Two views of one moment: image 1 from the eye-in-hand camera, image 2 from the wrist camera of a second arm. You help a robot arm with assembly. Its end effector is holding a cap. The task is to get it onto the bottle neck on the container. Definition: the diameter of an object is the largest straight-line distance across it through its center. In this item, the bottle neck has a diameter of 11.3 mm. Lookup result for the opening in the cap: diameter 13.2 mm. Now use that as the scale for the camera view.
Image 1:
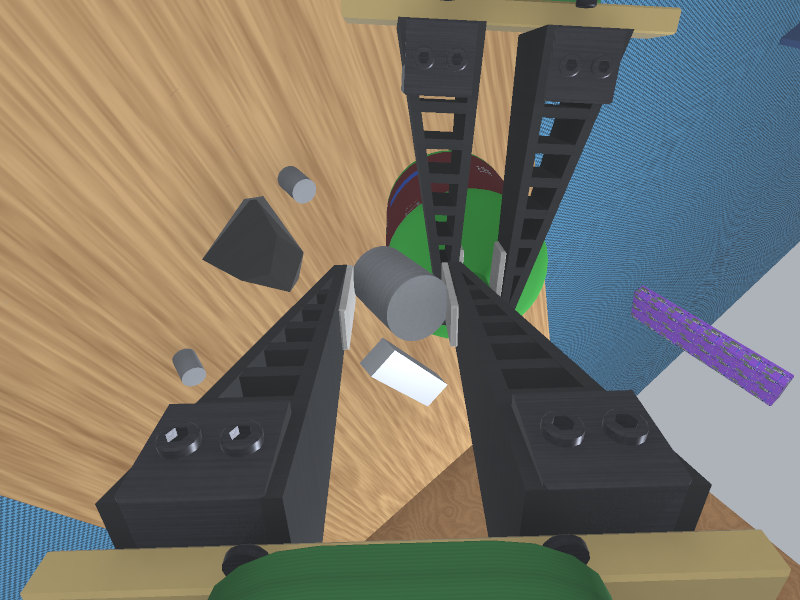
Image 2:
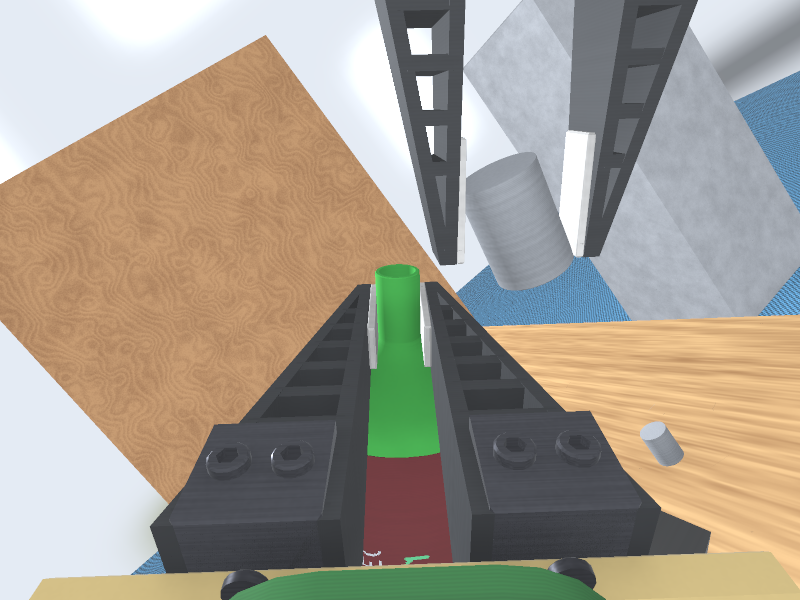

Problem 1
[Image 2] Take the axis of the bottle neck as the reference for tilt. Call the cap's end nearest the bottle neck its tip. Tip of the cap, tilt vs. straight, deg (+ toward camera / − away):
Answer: -7°
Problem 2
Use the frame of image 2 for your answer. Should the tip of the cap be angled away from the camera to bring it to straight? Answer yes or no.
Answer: no
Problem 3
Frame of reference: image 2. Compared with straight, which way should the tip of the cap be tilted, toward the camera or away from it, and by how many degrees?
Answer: Toward the camera, 7°
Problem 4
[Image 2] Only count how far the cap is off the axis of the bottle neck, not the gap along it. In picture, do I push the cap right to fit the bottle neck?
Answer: No
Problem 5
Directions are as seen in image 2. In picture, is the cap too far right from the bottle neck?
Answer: Yes
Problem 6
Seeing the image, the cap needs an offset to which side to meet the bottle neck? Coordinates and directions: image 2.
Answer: The left
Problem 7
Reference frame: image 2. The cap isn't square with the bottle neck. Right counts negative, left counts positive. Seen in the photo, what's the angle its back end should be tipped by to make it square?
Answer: -24°
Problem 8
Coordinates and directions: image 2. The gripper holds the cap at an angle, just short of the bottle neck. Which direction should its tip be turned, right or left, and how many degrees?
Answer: Left, 24 degrees
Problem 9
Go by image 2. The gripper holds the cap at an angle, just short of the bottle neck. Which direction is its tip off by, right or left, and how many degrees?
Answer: Right, 24 degrees
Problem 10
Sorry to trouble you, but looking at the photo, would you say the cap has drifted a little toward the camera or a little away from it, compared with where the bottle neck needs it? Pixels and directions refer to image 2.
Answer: toward
